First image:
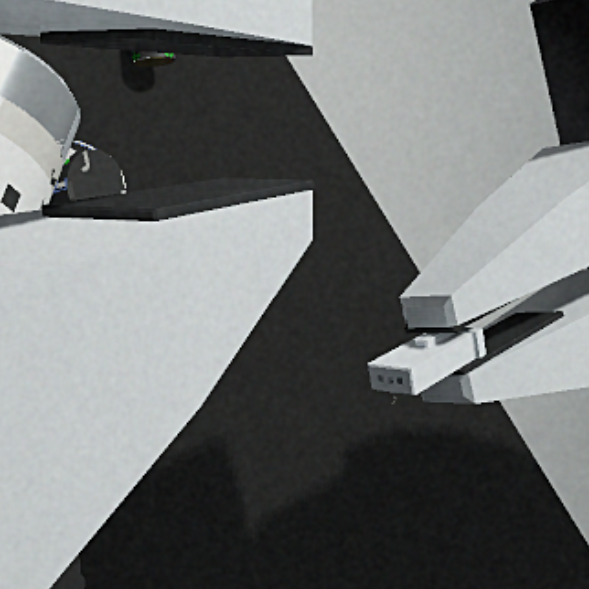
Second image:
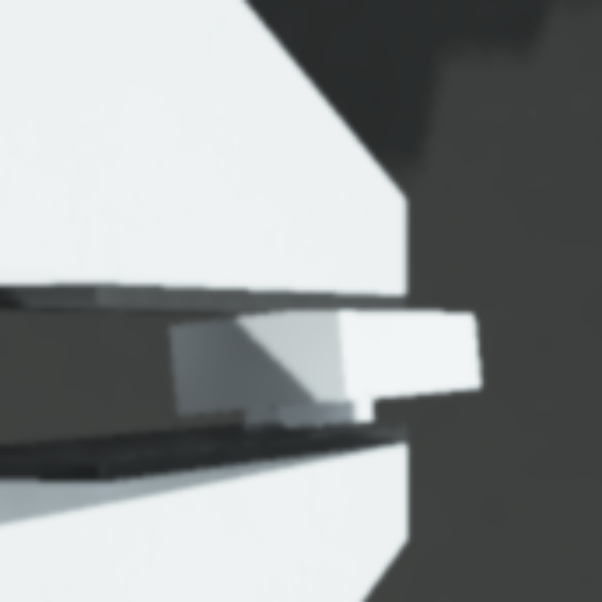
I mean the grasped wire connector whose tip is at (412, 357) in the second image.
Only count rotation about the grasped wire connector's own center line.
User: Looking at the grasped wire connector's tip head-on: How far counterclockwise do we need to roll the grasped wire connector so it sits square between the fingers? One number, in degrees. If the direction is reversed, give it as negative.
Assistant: +6
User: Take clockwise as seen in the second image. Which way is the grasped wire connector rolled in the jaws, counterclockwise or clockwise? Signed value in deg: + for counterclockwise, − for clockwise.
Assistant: +6
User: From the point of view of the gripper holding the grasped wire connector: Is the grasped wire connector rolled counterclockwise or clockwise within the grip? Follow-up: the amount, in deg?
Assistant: 6° counterclockwise
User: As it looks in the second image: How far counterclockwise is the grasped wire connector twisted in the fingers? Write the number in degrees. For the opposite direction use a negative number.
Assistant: +6
